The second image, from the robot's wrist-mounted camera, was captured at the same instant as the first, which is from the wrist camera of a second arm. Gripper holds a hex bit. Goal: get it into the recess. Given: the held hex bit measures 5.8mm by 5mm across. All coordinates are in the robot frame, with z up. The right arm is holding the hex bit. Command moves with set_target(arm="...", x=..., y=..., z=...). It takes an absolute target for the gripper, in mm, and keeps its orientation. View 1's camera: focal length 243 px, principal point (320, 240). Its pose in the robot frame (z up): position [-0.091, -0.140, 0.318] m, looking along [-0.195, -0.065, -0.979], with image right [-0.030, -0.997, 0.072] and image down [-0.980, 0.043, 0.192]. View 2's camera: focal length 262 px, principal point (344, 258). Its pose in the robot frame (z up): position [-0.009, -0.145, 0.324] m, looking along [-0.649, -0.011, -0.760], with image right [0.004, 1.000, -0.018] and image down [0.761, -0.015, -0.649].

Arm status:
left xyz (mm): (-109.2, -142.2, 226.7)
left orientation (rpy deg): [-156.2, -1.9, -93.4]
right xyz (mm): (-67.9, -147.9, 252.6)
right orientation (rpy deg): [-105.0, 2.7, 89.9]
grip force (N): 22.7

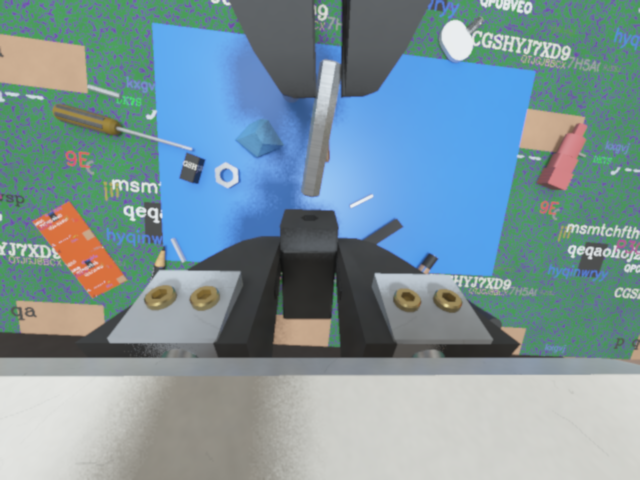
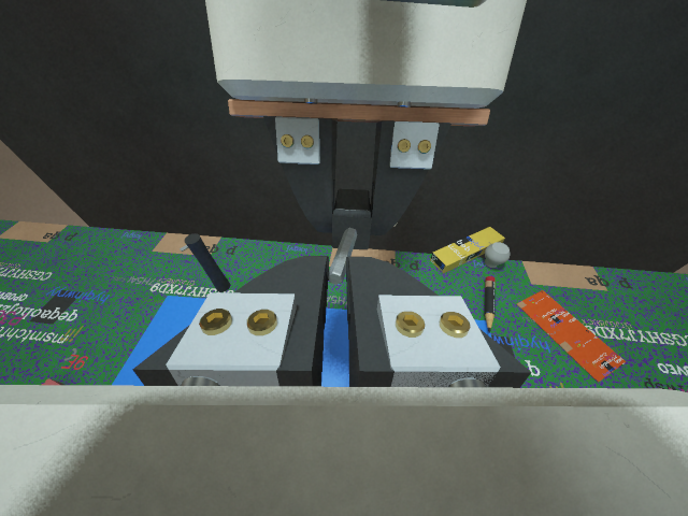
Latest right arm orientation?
[-105.0, 2.7, 89.9]
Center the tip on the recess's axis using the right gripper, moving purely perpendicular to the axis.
set_target(arm="right", x=-66.4, y=-148.3, z=246.8)
